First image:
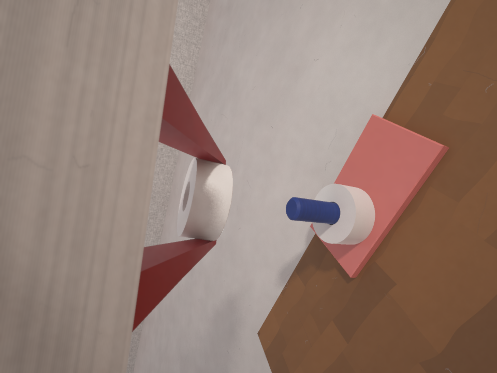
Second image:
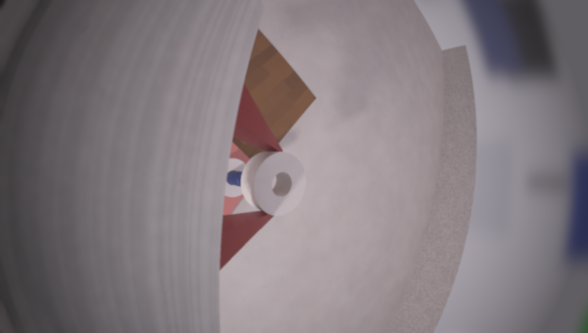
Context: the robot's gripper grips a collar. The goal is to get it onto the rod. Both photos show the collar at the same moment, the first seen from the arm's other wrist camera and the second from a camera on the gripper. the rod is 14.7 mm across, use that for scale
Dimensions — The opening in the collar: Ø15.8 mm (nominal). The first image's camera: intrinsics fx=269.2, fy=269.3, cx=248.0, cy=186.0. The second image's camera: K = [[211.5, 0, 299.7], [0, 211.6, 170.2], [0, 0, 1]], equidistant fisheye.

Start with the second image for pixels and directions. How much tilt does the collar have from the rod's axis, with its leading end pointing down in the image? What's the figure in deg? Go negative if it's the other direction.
-4
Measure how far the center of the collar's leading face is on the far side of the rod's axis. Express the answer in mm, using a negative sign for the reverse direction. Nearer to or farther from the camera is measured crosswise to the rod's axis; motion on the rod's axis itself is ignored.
-1.9
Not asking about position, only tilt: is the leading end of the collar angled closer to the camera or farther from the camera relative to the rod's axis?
closer
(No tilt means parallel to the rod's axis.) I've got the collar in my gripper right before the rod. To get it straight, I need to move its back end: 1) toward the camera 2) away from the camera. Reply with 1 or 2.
1
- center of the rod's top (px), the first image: (291, 208)
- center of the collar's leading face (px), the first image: (219, 202)
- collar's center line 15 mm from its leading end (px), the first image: (191, 197)
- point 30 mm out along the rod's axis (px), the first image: (248, 203)
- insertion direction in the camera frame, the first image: [0.88, 0.13, 0.45]
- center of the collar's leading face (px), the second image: (266, 180)
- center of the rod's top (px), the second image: (244, 179)
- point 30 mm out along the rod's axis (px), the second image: (258, 181)
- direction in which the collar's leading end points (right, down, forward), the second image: [-0.66, -0.10, 0.75]
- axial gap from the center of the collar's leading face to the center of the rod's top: 48.5 mm
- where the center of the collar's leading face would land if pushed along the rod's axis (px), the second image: (242, 177)
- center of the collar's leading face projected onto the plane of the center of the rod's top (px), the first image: (292, 210)
